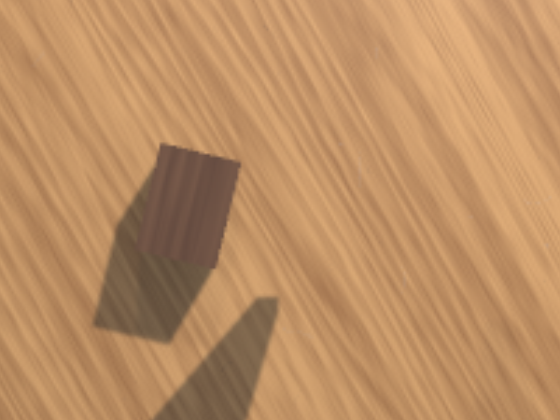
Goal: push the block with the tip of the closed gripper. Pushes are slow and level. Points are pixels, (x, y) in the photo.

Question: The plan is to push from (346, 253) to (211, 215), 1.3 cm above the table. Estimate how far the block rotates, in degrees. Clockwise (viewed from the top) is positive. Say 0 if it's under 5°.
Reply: 0
